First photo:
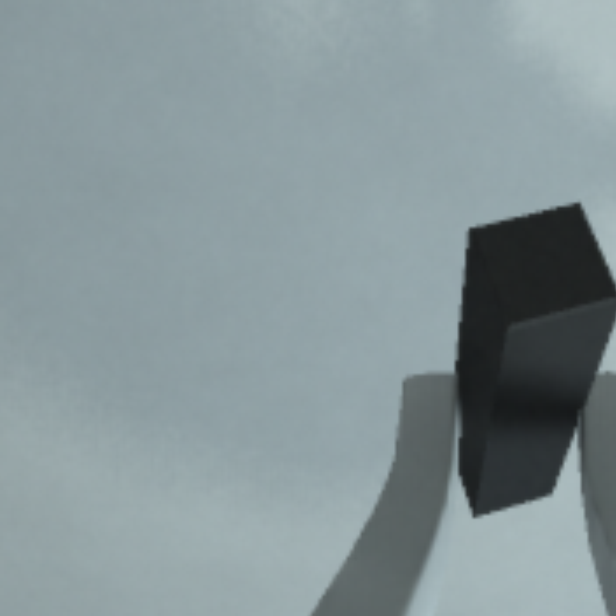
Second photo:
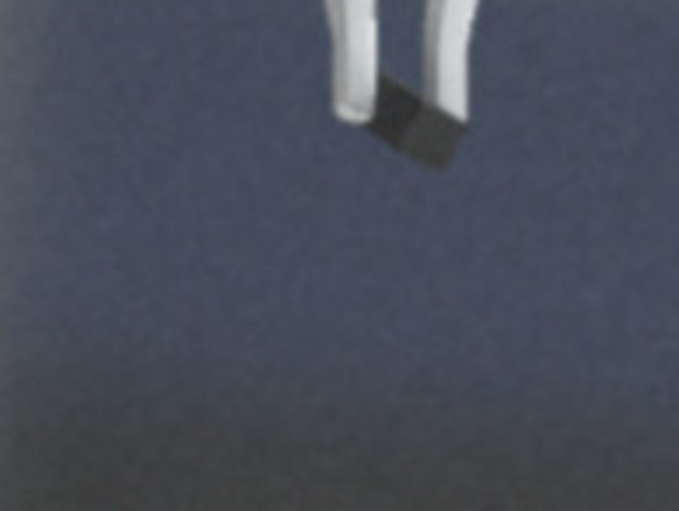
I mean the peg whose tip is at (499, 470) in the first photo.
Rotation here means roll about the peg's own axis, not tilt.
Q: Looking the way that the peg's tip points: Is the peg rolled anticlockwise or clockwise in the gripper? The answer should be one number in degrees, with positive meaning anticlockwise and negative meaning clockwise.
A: 18.5

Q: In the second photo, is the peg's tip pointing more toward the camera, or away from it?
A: toward

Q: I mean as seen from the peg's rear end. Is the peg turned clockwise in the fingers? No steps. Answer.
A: no

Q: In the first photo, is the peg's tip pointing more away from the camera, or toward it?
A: away

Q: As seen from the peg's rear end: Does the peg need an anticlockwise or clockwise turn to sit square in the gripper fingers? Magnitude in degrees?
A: 18.5° clockwise
